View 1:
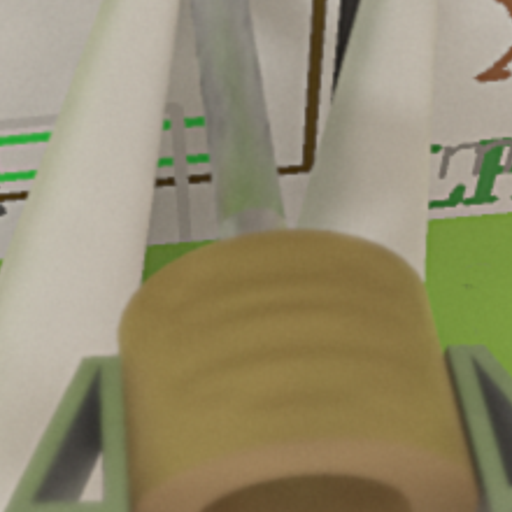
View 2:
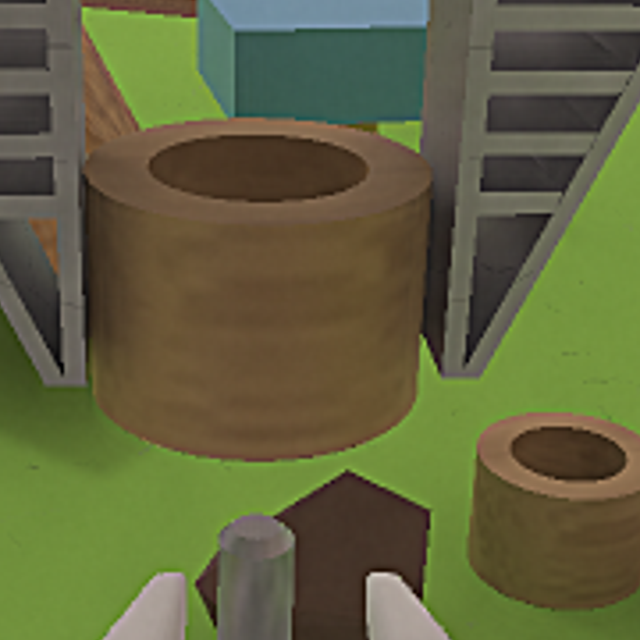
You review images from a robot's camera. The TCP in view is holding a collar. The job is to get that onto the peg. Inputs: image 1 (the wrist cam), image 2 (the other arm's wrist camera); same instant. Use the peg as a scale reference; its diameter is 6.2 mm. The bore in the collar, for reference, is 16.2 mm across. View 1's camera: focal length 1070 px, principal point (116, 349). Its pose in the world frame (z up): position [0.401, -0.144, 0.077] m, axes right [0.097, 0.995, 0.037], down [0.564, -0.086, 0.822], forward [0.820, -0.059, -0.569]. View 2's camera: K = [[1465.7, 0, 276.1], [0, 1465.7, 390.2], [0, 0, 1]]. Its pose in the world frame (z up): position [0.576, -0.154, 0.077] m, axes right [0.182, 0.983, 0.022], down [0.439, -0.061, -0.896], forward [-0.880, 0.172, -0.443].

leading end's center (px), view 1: (270, 327)
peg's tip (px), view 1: (253, 240)
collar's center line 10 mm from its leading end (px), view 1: (286, 432)
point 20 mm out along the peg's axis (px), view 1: (281, 430)
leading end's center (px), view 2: (254, 384)
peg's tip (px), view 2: (256, 526)
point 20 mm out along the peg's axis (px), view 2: (260, 297)
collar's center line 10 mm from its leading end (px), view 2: (256, 266)
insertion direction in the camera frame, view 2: [-0.02, 0.90, 0.44]
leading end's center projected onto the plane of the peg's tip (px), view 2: (252, 511)
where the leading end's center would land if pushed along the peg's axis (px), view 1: (255, 222)
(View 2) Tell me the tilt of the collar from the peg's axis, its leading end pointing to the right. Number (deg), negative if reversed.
0
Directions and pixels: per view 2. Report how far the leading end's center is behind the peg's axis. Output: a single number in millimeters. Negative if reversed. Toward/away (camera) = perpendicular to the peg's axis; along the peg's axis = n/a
2.4
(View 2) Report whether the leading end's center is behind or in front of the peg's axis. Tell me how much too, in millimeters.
2.4 mm behind
